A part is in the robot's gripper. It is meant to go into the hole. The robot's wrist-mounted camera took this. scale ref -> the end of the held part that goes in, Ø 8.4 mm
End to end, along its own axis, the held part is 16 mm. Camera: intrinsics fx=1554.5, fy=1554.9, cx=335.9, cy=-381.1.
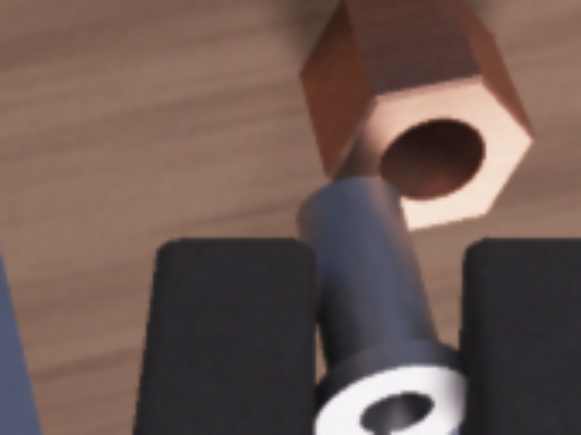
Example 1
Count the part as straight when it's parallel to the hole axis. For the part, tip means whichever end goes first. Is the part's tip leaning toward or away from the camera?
It's leaning toward the camera.
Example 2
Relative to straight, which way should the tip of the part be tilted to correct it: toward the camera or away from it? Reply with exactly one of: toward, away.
away
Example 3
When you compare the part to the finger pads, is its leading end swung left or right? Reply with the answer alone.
Left
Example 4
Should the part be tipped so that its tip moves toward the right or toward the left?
Its tip should move toward the left.
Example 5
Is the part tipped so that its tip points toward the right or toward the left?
Its tip points toward the right.
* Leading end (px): (348, 210)
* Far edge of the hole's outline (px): (443, 197)
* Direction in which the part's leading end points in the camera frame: [-0.20, -0.57, 0.80]
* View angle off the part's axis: 57 degrees
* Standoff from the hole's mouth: 1.9 mm
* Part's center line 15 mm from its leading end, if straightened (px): (393, 376)
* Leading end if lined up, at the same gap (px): (439, 178)
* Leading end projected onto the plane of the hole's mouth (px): (343, 192)
